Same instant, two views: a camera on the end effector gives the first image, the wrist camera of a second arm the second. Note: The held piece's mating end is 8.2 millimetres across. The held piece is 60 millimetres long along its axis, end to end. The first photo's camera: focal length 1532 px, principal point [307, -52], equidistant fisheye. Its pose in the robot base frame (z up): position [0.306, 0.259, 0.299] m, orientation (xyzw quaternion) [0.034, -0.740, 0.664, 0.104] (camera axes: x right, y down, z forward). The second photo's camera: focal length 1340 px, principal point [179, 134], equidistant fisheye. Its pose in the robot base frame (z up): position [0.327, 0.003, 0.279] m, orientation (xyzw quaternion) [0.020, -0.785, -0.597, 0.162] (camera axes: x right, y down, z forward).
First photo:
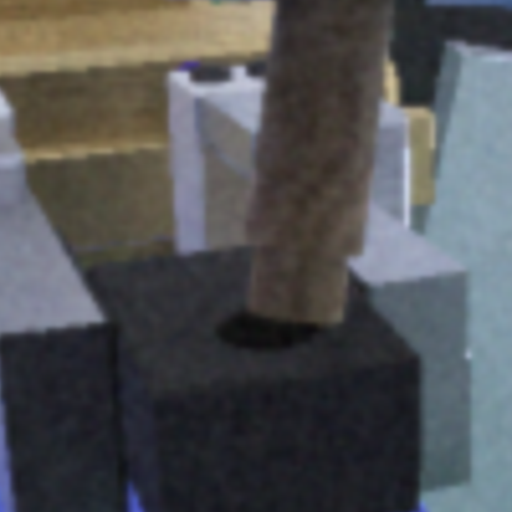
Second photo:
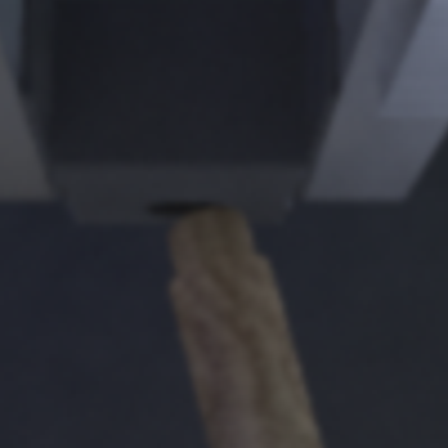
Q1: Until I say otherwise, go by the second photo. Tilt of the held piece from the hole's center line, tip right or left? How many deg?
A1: 13.6° left
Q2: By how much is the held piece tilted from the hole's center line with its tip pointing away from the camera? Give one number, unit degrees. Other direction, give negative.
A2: 14.8
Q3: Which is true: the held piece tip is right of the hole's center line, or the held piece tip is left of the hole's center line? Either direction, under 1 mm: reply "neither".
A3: right
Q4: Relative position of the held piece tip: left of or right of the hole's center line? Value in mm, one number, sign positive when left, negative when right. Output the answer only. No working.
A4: -2
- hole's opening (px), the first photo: [268, 327]
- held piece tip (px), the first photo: [294, 316]
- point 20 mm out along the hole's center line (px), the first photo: [262, 108]
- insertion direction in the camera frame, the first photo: [0.02, 0.98, 0.18]
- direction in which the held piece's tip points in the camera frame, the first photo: [-0.13, 0.98, -0.13]
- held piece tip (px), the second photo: [205, 225]
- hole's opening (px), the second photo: [187, 209]
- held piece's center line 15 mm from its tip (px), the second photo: [241, 358]
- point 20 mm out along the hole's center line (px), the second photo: [187, 403]
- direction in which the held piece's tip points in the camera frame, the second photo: [-0.23, -0.86, 0.46]
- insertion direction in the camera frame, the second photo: [0.00, -0.97, 0.23]
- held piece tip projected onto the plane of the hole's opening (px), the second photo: [205, 212]
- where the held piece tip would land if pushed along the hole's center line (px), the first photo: [294, 331]
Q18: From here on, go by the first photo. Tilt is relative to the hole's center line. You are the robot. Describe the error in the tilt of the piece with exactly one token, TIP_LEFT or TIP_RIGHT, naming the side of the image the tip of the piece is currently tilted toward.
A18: TIP_LEFT
